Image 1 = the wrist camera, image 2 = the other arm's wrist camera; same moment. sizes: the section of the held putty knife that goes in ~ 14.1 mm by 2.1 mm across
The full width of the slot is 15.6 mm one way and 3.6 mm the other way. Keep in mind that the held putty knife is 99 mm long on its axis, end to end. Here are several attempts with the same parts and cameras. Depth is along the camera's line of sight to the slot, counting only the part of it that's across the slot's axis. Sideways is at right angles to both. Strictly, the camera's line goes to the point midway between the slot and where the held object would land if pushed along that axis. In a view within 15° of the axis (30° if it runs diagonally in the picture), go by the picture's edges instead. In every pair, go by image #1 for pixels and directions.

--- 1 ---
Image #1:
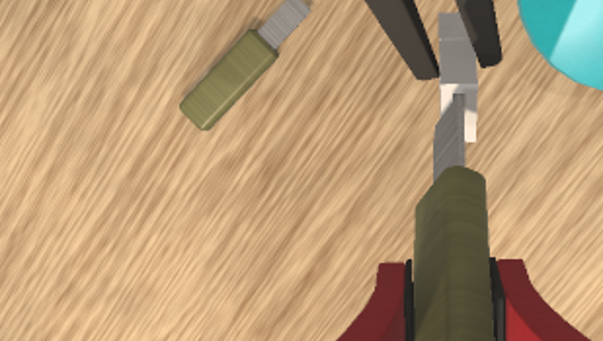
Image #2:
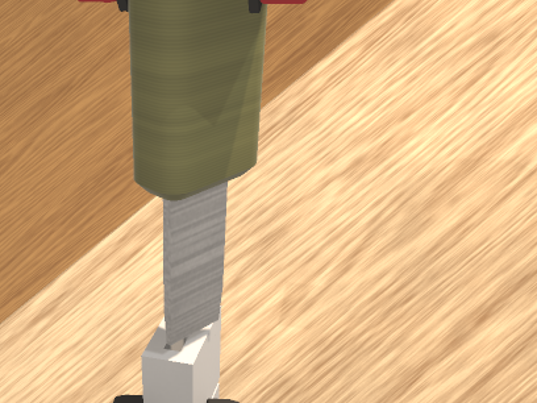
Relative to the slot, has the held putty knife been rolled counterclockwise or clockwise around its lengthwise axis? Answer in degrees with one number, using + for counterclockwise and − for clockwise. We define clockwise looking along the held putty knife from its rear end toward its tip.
-29.4
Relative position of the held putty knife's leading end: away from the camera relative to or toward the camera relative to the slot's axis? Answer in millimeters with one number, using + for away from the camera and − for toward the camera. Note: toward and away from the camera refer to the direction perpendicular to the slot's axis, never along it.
-3.9
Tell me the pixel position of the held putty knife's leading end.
[448, 110]

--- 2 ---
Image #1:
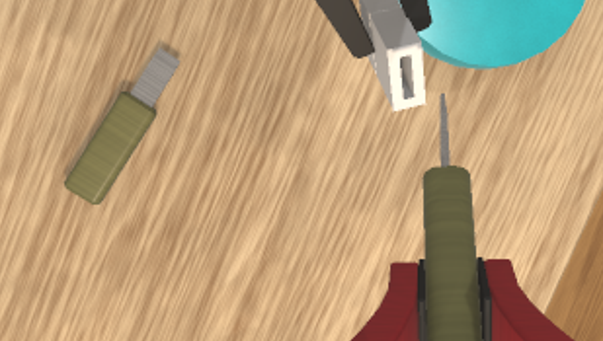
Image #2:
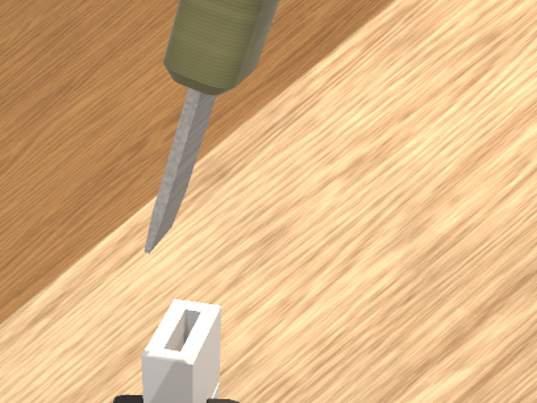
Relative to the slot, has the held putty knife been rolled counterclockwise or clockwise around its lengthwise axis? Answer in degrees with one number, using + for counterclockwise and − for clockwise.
-1.5
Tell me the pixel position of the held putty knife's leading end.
[442, 112]

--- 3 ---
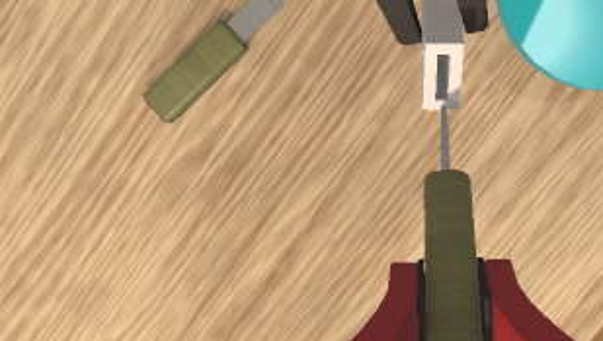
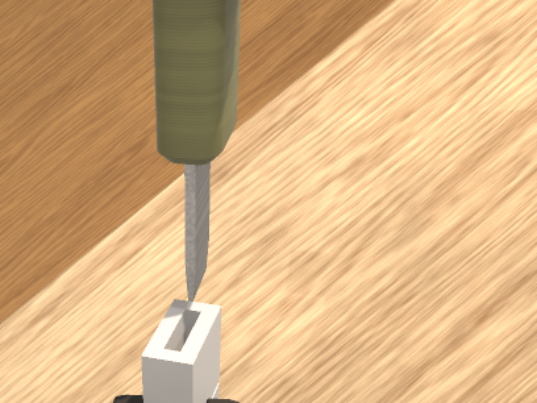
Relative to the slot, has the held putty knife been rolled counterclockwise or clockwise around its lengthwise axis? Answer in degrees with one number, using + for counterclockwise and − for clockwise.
3.2
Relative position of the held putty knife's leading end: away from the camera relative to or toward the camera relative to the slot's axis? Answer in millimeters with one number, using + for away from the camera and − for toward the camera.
14.3
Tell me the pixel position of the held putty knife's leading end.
[443, 123]

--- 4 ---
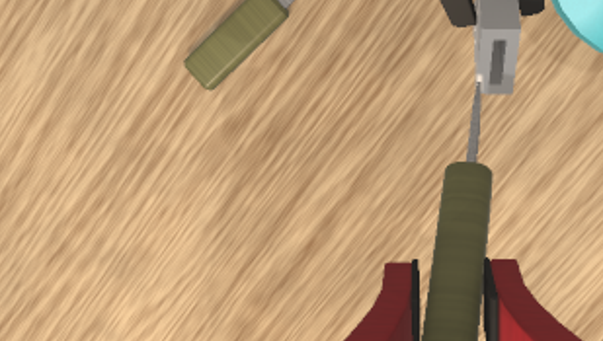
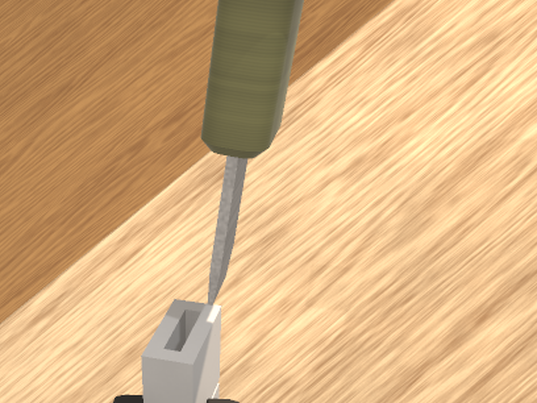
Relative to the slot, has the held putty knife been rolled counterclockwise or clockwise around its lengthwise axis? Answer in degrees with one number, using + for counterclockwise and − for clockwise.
2.3
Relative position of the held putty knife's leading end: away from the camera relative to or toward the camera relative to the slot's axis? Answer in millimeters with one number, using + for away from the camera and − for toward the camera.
8.5
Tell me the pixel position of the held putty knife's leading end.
[478, 99]

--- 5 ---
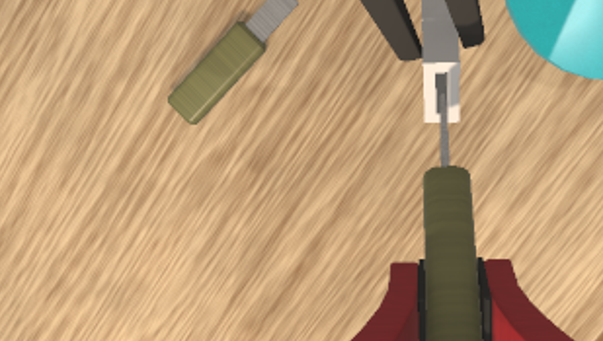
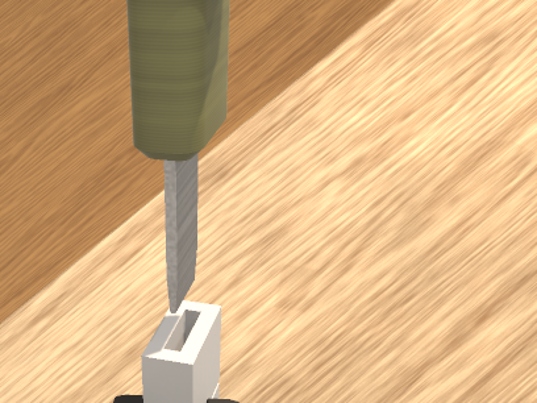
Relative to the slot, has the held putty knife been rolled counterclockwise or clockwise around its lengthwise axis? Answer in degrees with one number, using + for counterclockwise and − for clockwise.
0.0
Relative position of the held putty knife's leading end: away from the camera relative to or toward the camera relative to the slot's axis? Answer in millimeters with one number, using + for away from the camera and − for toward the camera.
0.0
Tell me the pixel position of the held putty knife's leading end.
[442, 112]

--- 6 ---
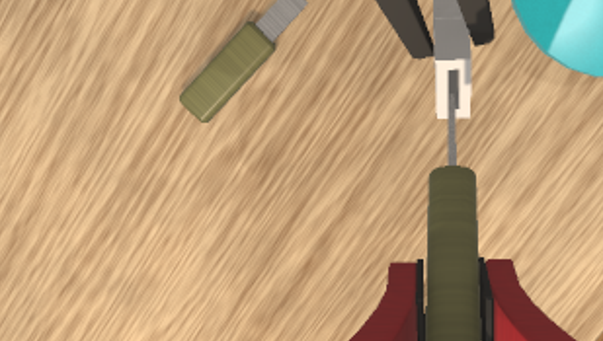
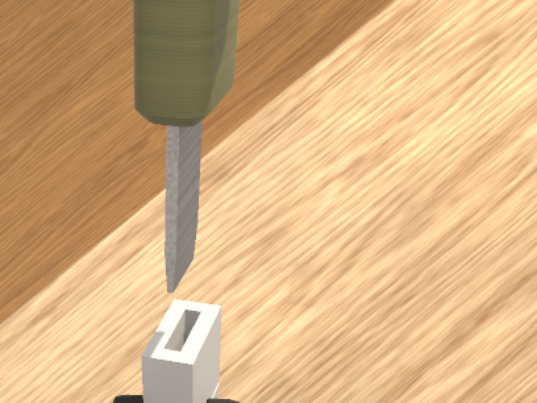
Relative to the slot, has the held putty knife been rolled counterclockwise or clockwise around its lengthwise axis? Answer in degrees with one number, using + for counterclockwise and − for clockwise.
-0.2
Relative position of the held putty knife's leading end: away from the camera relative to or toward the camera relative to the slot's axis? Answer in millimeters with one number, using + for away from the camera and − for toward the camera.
-5.1
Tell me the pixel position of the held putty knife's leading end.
[451, 111]
